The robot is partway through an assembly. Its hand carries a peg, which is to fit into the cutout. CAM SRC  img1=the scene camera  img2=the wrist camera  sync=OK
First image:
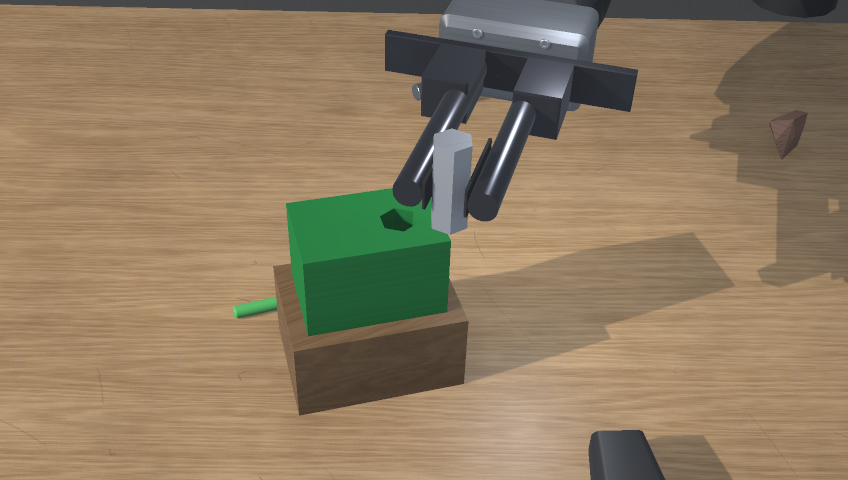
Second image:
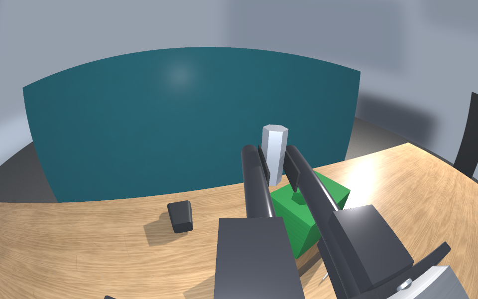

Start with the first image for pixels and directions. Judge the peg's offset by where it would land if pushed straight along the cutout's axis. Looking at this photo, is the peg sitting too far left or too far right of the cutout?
It's sitting too far right.

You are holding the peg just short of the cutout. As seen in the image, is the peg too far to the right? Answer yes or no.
Yes

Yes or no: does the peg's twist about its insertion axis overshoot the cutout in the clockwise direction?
Yes

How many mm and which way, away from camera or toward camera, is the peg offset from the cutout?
16 mm toward the camera.

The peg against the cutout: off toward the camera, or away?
toward the camera

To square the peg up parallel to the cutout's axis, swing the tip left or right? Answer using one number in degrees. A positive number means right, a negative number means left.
0
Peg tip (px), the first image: (448, 222)
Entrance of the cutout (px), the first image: (398, 219)
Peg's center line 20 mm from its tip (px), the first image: (450, 184)
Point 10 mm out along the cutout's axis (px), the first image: (399, 201)
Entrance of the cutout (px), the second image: (301, 198)
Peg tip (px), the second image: (270, 180)
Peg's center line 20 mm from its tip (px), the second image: (272, 156)
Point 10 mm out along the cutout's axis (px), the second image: (304, 188)
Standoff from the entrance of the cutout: 12 mm
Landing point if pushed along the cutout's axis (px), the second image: (268, 192)
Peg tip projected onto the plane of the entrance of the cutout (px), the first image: (447, 243)

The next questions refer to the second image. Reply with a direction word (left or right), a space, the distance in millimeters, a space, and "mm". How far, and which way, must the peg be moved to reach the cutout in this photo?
right 28 mm

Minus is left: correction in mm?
28 mm
